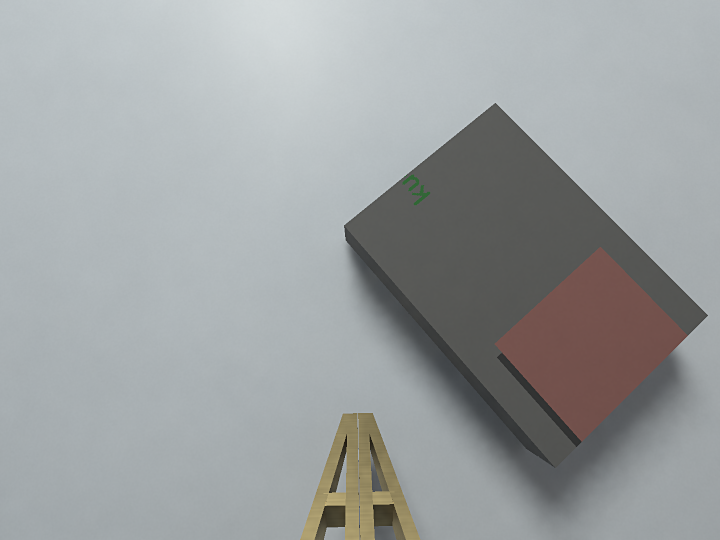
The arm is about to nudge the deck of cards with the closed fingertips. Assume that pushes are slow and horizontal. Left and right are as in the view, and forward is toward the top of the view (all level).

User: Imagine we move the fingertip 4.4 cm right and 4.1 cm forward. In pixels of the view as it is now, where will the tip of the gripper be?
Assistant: [487, 292]

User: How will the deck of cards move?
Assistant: It slides along with almost no turn.
